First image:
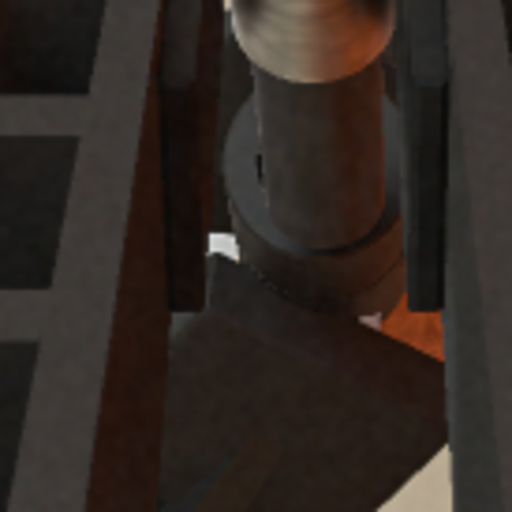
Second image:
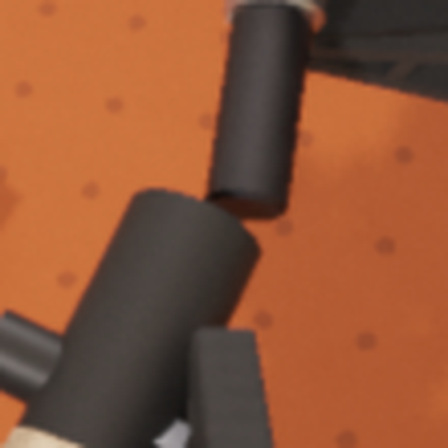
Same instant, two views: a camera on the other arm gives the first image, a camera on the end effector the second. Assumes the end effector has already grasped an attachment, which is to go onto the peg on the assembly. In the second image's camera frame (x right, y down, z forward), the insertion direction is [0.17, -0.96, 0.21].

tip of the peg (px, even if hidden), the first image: [325, 198]
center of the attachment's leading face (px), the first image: [319, 160]
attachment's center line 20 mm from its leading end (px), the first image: [324, 228]
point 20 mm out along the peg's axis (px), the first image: [333, 333]
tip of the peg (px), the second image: [244, 210]
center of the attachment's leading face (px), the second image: [196, 225]
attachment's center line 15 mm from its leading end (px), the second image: [137, 348]
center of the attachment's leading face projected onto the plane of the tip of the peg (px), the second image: [200, 199]
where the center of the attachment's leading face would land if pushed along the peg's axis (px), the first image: [317, 139]

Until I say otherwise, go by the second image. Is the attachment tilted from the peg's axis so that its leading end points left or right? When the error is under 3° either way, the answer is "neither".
right

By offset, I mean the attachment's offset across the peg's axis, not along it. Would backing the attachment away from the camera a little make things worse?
No

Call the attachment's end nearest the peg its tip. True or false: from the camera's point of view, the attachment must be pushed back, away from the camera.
True

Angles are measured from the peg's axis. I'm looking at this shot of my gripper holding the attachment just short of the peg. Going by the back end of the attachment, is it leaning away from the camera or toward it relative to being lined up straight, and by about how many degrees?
Toward the camera, 4°
